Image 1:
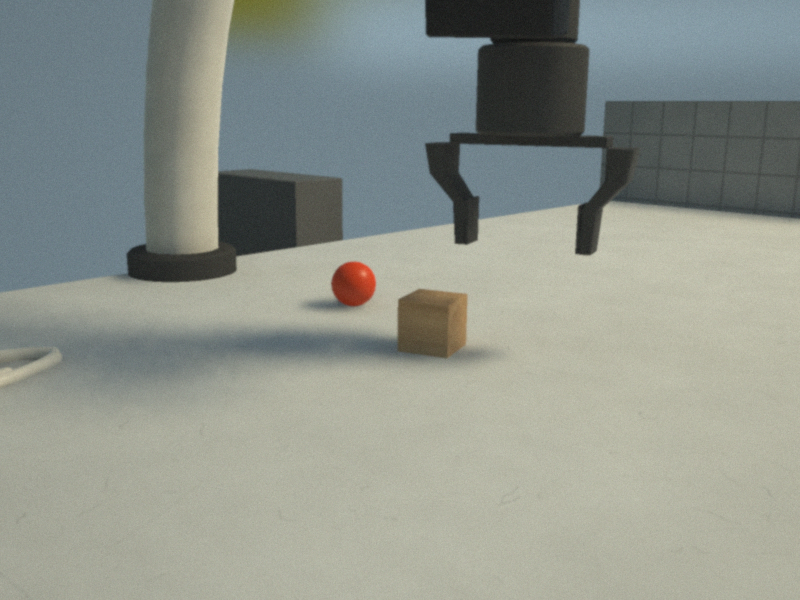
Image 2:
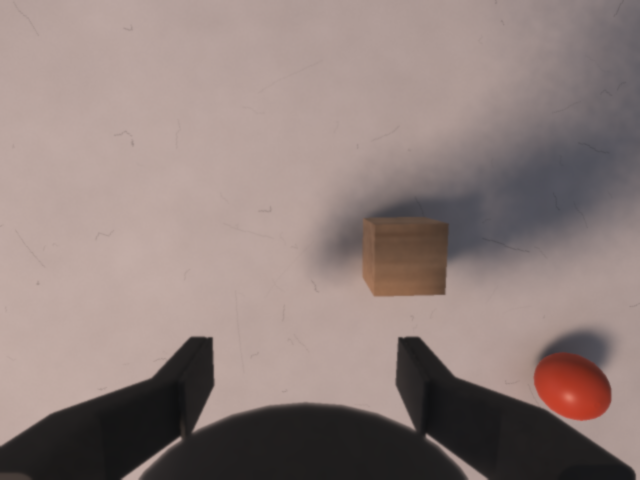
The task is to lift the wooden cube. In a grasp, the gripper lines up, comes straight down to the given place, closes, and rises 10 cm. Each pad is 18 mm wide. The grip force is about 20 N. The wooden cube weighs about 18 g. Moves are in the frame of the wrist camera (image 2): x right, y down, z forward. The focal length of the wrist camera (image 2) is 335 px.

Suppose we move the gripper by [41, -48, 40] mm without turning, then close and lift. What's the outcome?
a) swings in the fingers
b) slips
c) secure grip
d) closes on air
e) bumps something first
c

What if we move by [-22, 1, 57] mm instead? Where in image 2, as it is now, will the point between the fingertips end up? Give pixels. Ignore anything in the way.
[269, 323]

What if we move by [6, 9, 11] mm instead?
[322, 374]

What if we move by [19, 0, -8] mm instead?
[363, 369]

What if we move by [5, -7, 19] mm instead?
[320, 325]

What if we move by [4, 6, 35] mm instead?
[317, 346]
